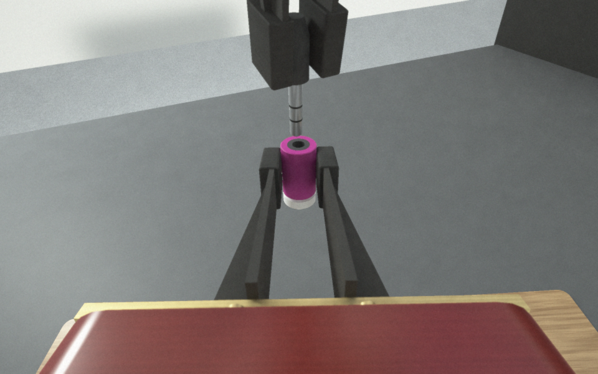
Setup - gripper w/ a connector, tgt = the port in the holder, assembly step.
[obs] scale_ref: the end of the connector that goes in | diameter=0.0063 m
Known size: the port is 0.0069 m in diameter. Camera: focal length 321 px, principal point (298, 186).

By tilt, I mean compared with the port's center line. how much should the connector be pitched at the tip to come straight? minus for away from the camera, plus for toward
+6.9°
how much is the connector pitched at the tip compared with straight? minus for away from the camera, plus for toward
-6.9°
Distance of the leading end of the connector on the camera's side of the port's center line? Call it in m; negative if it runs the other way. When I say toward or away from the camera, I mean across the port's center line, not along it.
0.0038
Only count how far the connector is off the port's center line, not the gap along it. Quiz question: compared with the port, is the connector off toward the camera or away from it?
Toward it
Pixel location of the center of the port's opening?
(298, 144)
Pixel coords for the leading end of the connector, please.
(296, 134)
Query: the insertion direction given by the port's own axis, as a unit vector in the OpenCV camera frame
[0.02, 0.78, 0.63]
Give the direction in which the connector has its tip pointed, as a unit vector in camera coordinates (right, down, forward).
[0.02, 0.70, 0.71]
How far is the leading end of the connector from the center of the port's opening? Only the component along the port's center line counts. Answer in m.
0.0084 m
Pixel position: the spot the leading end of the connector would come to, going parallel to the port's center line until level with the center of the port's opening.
(296, 148)
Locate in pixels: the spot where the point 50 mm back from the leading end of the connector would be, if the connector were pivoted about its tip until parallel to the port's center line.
(293, 26)
